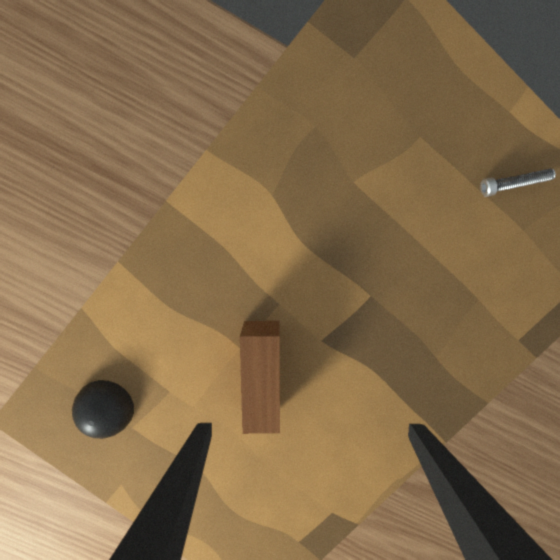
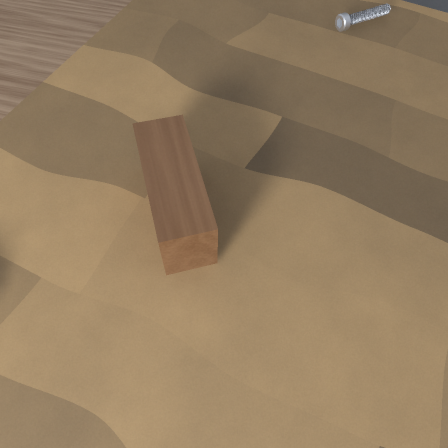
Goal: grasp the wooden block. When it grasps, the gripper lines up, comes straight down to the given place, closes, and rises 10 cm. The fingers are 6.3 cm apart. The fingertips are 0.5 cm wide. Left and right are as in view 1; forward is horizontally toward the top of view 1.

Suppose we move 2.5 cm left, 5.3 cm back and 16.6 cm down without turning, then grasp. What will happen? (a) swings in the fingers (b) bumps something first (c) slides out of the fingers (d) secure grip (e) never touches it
d
